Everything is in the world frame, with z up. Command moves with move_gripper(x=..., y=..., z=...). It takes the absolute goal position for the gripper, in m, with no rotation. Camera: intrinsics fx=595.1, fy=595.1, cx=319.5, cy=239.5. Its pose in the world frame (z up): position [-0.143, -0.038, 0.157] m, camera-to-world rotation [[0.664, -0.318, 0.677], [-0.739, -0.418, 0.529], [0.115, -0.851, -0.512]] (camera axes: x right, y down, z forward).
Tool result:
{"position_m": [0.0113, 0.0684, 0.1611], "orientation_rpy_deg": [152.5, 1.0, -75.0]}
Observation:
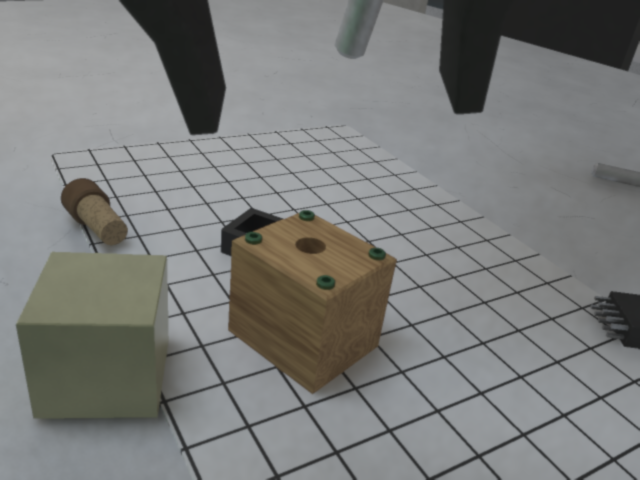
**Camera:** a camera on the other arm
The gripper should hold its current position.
move_gripper(x=0.0113, y=0.0684, z=0.1611)

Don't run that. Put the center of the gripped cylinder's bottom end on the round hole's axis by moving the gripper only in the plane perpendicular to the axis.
move_gripper(x=0.0014, y=0.0657, z=0.1611)
